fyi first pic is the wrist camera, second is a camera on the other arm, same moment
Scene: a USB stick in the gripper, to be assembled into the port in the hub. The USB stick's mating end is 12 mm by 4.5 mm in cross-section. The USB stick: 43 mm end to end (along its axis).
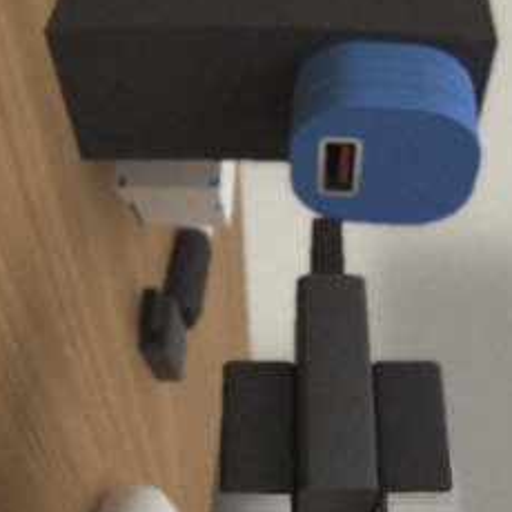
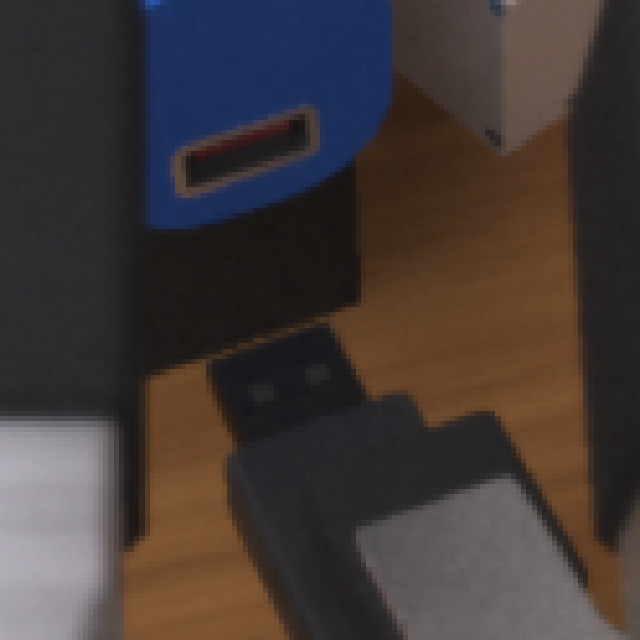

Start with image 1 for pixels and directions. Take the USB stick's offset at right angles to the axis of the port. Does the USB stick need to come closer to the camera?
No.
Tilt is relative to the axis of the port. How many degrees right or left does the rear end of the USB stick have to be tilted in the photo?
4° left.
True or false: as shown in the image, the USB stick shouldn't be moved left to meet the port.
True
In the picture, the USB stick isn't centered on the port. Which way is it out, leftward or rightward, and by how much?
Leftward, 2 mm
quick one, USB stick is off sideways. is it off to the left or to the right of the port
to the left
